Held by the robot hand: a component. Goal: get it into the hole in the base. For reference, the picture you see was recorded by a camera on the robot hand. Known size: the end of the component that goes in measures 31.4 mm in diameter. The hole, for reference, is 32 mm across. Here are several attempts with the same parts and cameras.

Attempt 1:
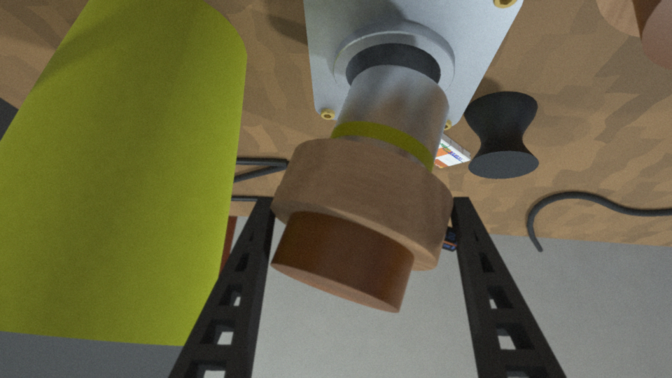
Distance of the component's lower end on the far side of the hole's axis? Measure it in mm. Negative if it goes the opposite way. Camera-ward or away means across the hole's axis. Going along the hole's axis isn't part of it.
-6.0
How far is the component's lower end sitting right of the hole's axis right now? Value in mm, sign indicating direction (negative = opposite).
2.9
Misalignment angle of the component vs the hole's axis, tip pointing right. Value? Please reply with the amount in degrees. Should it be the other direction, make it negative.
13
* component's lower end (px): (400, 98)
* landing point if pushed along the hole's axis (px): (402, 65)
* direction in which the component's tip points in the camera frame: [0.34, -0.88, 0.32]
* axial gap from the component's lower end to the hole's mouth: 12.7 mm

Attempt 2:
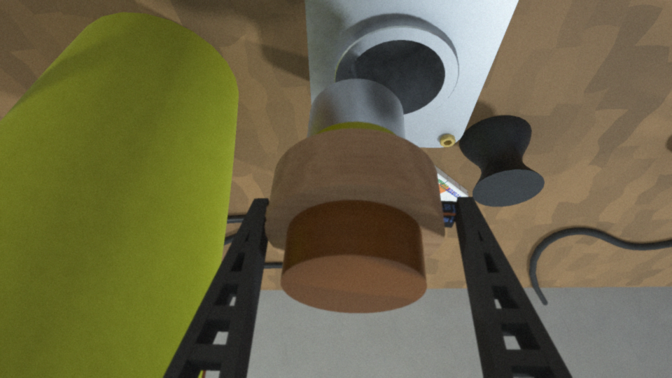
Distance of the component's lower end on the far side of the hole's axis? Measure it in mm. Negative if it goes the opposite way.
6.8
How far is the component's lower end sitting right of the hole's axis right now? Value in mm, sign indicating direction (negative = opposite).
-13.5
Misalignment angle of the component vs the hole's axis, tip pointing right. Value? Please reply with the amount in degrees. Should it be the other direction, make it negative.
1
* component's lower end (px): (356, 114)
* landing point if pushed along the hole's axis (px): (356, 99)
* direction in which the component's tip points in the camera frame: [0.04, -0.80, 0.59]
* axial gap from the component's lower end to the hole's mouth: 7.2 mm

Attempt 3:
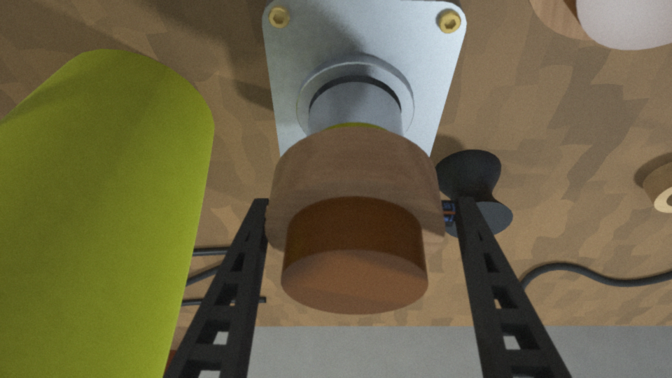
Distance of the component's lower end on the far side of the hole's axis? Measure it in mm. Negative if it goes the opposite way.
0.0
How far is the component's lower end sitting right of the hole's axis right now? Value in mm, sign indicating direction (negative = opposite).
0.0
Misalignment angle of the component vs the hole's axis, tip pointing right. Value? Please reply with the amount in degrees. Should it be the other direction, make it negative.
0
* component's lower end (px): (354, 118)
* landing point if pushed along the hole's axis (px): (354, 114)
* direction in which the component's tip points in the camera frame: [0.03, -0.78, 0.63]
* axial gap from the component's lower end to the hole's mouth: 2.0 mm

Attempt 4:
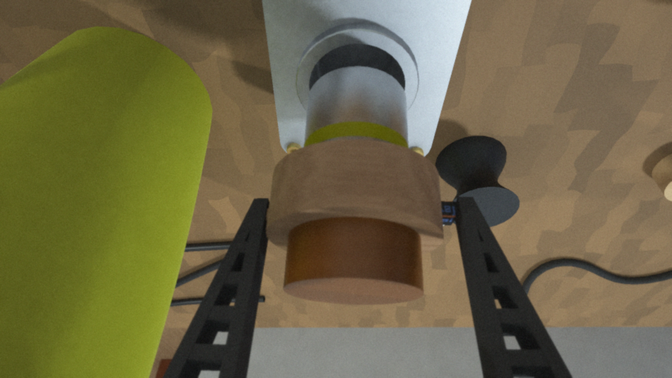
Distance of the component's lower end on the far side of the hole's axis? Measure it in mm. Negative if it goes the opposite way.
0.0
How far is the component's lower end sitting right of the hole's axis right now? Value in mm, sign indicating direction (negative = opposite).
0.0
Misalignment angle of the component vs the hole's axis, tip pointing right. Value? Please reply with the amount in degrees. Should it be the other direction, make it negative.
1
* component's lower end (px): (356, 98)
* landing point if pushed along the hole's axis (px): (356, 88)
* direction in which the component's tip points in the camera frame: [0.04, -0.90, 0.43]
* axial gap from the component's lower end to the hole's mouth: 5.8 mm

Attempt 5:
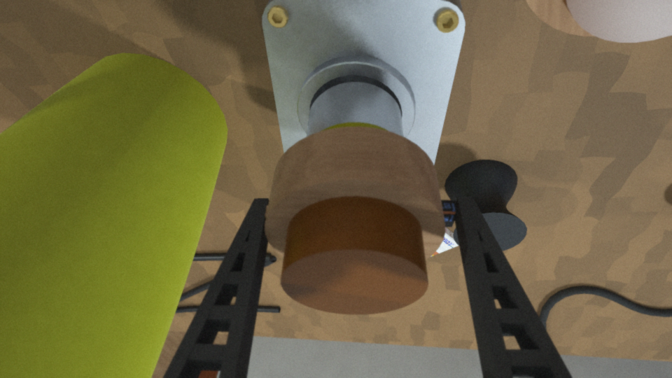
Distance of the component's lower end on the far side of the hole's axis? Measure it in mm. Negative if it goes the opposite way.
-0.1
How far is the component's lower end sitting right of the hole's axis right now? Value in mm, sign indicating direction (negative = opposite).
0.0
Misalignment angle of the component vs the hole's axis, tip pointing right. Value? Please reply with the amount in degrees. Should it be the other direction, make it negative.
-5
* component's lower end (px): (354, 118)
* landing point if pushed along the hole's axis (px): (355, 115)
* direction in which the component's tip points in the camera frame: [0.03, -0.78, 0.63]
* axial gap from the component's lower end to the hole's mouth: 1.5 mm

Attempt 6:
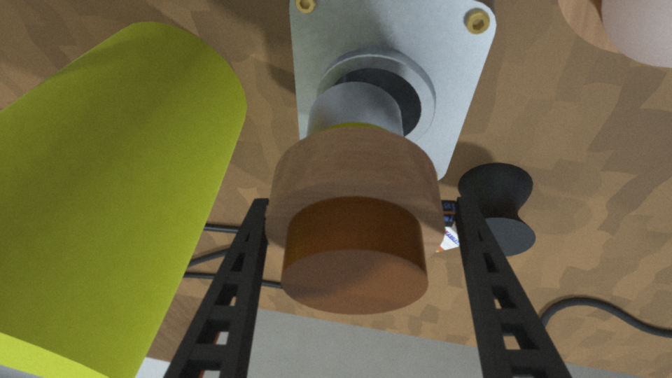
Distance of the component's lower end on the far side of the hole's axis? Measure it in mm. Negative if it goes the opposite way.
3.0
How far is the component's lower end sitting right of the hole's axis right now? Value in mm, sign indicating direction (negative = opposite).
-5.5
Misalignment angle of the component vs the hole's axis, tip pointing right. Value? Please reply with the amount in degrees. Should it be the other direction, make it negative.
-10
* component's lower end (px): (354, 118)
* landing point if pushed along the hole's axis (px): (356, 111)
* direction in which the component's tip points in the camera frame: [0.03, -0.78, 0.63]
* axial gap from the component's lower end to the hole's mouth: 3.7 mm

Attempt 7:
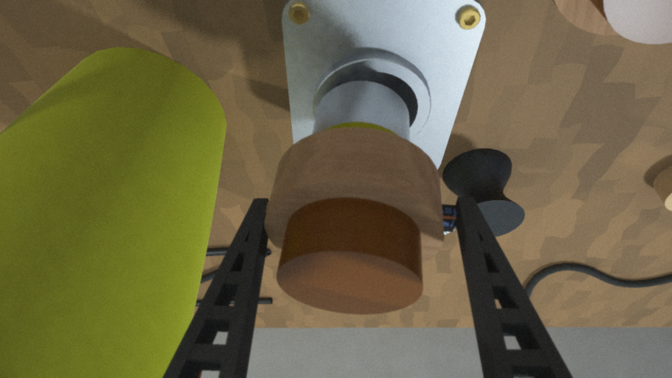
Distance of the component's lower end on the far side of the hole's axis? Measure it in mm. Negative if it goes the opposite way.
-0.5
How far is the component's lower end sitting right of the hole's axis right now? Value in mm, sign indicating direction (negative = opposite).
-3.1
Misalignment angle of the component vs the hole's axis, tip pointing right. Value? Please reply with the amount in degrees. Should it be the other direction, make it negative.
4
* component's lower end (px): (362, 117)
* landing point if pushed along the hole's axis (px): (362, 110)
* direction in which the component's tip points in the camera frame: [0.10, -0.79, 0.61]
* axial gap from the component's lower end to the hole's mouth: 3.4 mm

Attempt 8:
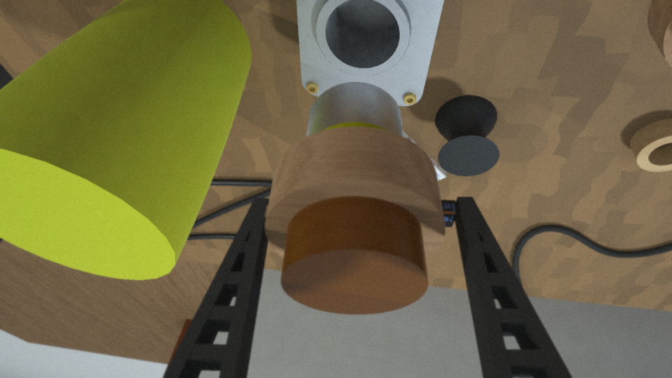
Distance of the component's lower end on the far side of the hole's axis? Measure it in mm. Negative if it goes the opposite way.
-0.7
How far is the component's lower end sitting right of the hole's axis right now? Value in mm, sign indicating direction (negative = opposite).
3.8
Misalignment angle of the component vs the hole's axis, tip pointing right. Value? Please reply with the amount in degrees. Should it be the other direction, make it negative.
-7
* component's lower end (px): (354, 118)
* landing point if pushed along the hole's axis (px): (371, 36)
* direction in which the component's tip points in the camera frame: [0.03, -0.78, 0.63]
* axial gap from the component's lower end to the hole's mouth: 53.0 mm
